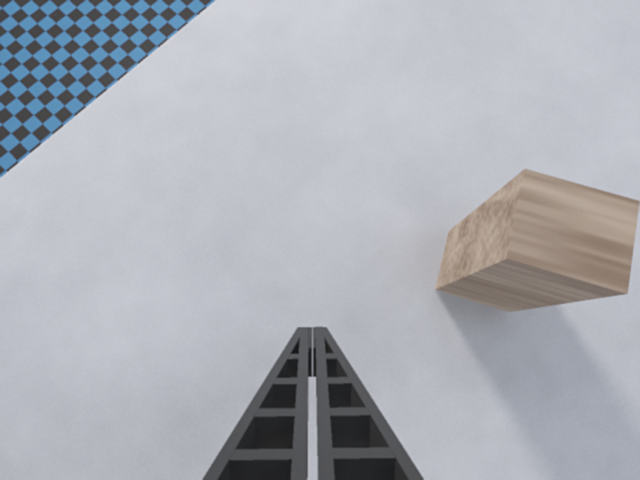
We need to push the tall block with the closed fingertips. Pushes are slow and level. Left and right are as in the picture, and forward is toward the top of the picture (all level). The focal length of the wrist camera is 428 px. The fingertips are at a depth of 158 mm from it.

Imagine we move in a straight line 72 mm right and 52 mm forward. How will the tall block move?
It slides, and turns clockwise by about 45° (seen from above).
